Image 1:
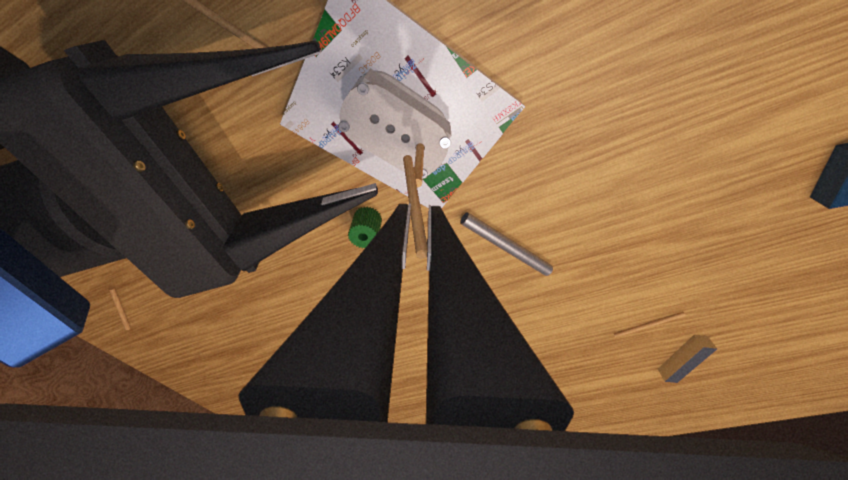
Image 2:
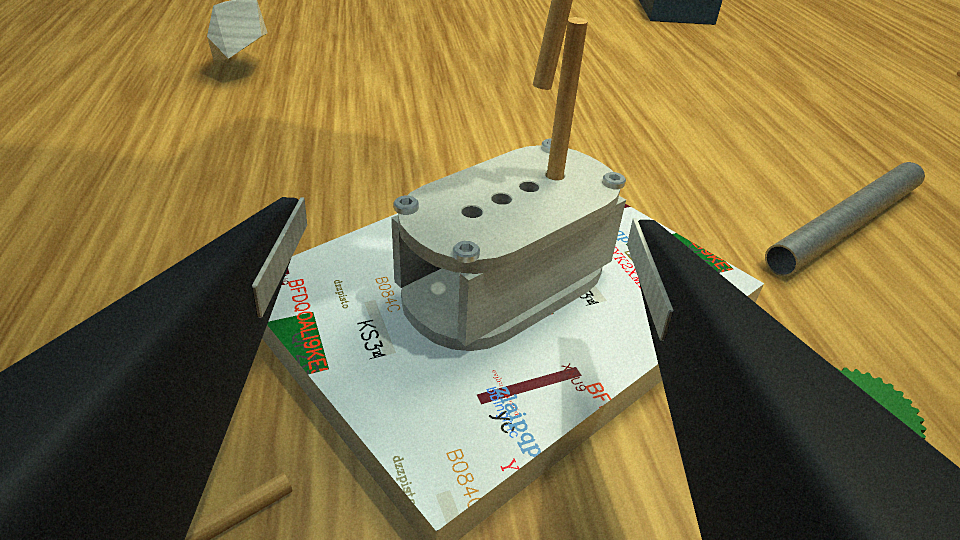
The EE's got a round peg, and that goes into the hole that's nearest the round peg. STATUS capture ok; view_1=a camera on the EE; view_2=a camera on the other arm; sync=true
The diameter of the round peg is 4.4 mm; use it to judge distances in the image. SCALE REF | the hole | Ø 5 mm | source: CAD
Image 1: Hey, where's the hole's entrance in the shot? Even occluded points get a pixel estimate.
(405, 138)

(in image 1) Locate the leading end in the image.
(407, 158)

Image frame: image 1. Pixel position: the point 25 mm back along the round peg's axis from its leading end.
(412, 189)

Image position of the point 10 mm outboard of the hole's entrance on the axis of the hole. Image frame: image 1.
(404, 146)

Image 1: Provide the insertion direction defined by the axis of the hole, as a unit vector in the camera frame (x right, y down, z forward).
[0.02, -0.62, 0.78]

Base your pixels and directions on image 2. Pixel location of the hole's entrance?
(529, 186)

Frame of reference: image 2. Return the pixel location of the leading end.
(542, 86)

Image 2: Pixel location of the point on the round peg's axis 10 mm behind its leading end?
(552, 41)

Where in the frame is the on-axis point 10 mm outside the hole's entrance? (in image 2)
(533, 150)

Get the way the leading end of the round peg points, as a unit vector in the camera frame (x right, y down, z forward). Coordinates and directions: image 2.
[-0.17, 0.82, 0.55]

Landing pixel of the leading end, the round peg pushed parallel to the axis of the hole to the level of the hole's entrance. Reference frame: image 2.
(530, 180)

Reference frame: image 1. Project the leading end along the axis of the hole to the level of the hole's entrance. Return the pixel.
(410, 138)

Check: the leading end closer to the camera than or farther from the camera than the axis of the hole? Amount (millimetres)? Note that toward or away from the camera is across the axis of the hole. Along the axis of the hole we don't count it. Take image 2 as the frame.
3 mm farther

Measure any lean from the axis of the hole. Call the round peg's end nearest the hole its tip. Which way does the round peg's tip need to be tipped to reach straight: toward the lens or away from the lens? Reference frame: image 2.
Away from the lens, by 7.0°.

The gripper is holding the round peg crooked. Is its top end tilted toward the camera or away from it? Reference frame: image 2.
away

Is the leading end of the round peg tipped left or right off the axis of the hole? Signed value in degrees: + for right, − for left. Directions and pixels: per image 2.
-6.4

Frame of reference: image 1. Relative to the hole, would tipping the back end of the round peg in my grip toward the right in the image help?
No

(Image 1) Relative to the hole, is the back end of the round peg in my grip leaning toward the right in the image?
Yes

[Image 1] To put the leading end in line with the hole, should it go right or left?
left

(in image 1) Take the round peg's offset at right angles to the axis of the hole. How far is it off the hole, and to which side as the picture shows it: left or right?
3 mm to the right
